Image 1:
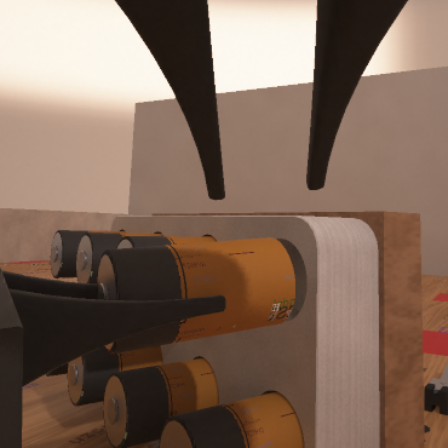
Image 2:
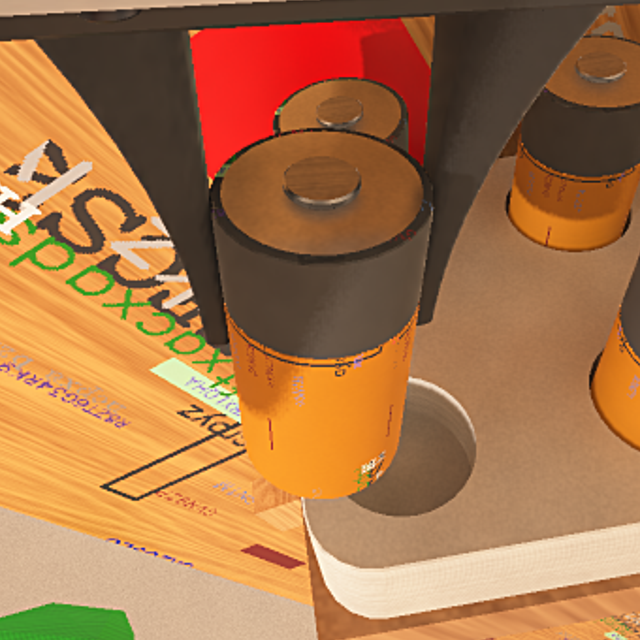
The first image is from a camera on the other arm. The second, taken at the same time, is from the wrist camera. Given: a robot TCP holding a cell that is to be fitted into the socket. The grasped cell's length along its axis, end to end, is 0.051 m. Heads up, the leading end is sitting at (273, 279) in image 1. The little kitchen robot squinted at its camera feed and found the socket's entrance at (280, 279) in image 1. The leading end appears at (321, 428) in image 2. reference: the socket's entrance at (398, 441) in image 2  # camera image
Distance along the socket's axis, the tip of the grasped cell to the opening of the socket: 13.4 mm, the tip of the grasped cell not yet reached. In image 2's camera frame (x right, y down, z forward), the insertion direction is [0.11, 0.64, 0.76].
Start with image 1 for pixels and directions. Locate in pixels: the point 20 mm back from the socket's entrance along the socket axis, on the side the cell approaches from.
(231, 282)
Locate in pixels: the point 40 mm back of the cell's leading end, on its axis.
(144, 296)
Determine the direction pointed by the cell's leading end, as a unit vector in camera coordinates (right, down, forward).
[0.86, 0.02, 0.50]
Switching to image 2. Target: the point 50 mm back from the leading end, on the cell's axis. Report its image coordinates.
(321, 186)
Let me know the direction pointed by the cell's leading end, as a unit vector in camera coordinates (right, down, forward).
[0.00, 0.71, 0.71]
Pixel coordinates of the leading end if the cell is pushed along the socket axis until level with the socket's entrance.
(328, 463)
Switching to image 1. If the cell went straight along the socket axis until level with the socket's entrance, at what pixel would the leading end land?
(305, 278)
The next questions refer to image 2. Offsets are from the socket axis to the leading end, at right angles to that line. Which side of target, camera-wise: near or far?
Near.
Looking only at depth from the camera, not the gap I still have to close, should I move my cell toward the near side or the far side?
Toward the far side.
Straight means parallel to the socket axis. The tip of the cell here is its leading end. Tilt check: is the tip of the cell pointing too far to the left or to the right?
left
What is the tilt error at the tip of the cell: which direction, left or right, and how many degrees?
Left, 6°
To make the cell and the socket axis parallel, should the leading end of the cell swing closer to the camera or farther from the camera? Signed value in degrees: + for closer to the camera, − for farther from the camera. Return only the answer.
-5
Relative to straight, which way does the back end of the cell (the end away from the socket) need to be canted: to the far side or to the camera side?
Camera side
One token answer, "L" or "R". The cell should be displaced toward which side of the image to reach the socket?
R
